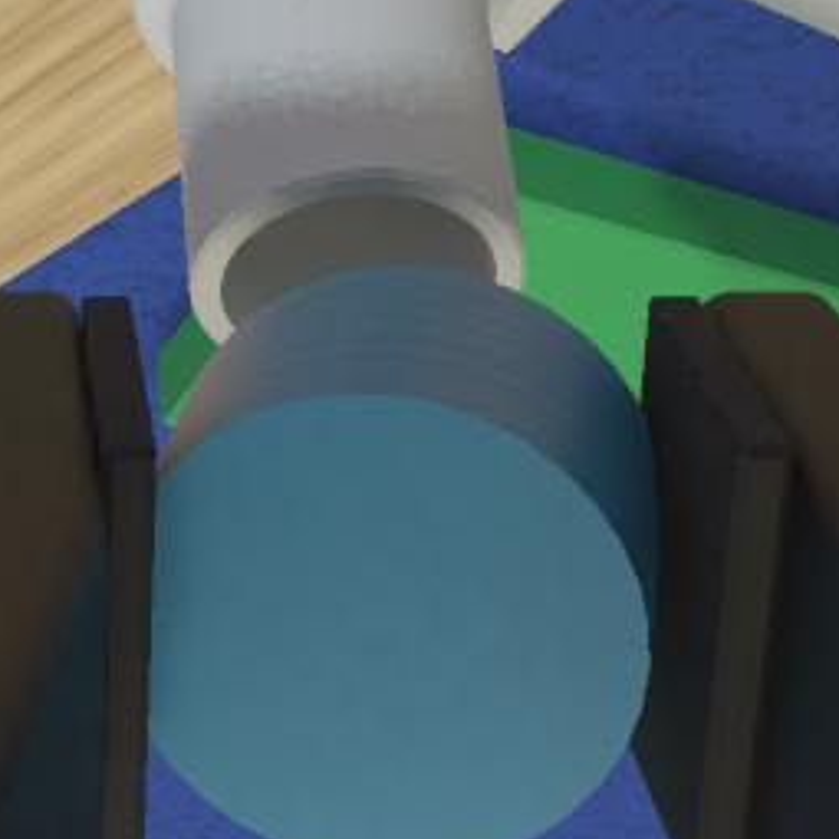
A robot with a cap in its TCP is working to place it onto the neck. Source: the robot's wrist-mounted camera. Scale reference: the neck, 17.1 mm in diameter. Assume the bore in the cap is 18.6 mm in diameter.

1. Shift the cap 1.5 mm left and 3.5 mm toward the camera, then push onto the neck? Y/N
No. That move goes the wrong way. Tilt the cap's back end 9° right and 30° away from the camera, pivoting on its leading end. Move the cap 1.5 mm left and 3.5 mm away from the camera. Then push it straight on.
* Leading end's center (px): (413,490)
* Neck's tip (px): (358,284)
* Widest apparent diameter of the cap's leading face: 493 px
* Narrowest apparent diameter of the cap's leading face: 434 px
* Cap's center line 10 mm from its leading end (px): (388,588)
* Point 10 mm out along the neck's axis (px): (376,442)
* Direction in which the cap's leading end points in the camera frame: [0.25, -0.38, 0.89]
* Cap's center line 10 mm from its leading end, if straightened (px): (435,672)
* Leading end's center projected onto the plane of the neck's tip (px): (382,237)
